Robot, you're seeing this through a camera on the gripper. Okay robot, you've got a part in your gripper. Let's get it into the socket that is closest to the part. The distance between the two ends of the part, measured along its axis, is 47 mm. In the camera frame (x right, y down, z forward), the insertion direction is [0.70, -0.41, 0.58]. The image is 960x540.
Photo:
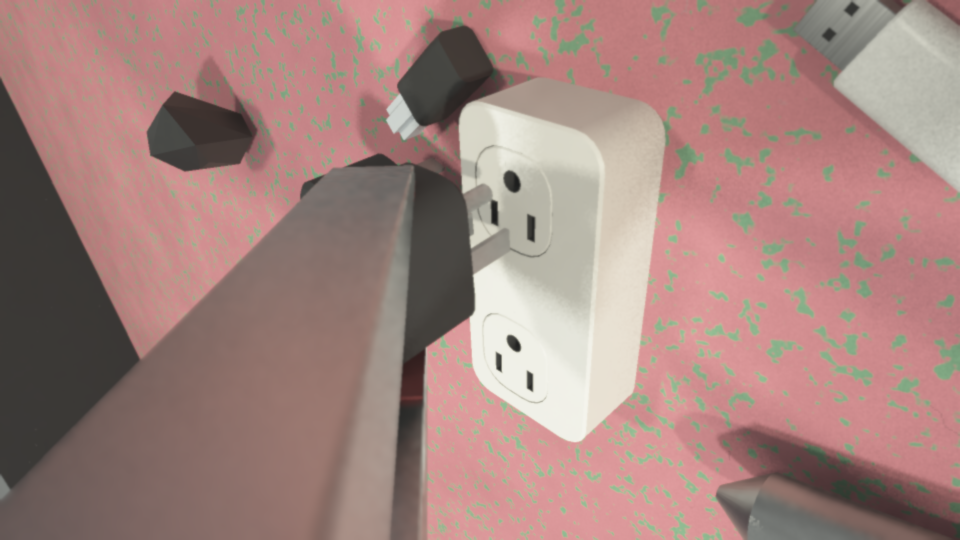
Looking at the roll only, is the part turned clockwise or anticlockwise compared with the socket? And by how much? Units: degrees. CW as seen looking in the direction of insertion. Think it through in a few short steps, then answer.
Across its tip, its midline runs from (486, 183) to (490, 240)
Matched to the socket, that would run from (486, 183) to (490, 240)
So it's rolled about 0°
Answer: 0°
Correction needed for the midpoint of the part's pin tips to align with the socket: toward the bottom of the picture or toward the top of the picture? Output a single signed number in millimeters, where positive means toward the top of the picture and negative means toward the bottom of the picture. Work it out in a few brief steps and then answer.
Tip at (488, 212), socket at (512, 202)
Gap along the axis ≈ 7.7 mm
Pushed straight in, it lands at (509, 201)
Its miss has a component of 2.0 px toward the top of the picture
Scale that way ≈ 3.94 px/mm
Offset = 2.0 / 3.94 = 0.5 mm
Answer: -0.5
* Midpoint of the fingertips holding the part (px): (384, 266)
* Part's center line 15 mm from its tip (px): (444, 238)
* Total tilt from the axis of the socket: 3°
